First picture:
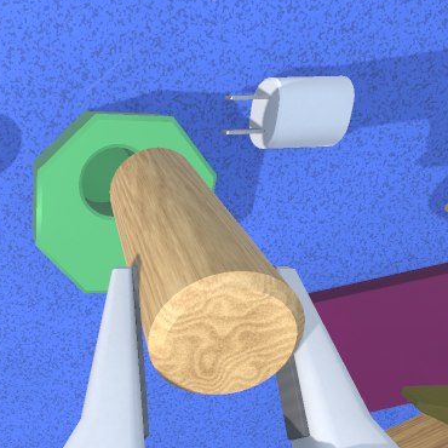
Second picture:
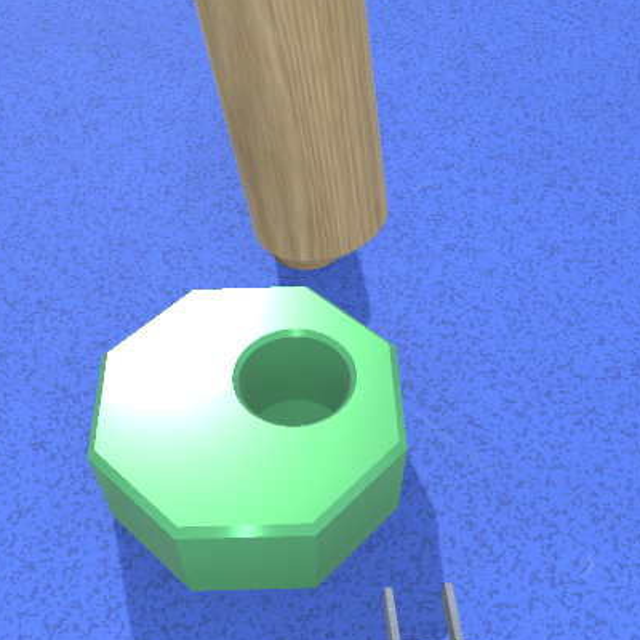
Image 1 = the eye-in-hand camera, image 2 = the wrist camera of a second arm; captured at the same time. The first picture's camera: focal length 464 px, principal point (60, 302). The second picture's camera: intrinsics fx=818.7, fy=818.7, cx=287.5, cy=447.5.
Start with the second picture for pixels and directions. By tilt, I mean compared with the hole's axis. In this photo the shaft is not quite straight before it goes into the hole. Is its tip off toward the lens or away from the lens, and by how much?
Toward the lens, 6°
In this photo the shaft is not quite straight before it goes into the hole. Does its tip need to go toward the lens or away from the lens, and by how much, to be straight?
Away from the lens, 6°
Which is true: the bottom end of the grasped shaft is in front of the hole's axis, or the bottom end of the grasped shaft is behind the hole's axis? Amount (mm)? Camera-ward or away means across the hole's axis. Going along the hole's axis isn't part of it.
In front, 0.2 mm
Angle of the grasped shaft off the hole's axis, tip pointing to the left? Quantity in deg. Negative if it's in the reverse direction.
-9
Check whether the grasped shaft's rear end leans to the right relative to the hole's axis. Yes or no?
No
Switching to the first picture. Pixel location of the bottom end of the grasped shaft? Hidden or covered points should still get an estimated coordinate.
(151, 189)
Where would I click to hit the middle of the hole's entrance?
(116, 183)
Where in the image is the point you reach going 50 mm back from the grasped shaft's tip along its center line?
(193, 274)
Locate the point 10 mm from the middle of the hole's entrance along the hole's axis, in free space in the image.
(122, 188)
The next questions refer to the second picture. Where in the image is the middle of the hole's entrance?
(294, 375)
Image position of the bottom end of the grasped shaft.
(321, 226)
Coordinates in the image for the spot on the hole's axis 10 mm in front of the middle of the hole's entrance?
(293, 347)
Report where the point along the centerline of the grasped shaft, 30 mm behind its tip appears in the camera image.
(292, 67)
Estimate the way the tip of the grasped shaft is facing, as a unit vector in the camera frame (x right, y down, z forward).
[0.18, 0.62, 0.76]
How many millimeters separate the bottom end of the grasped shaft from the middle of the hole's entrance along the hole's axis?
44.1 mm
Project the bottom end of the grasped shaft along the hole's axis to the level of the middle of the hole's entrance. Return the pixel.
(321, 375)
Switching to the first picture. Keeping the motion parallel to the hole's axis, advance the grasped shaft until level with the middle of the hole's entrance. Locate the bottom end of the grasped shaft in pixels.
(118, 166)
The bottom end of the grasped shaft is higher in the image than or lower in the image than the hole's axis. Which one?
Higher
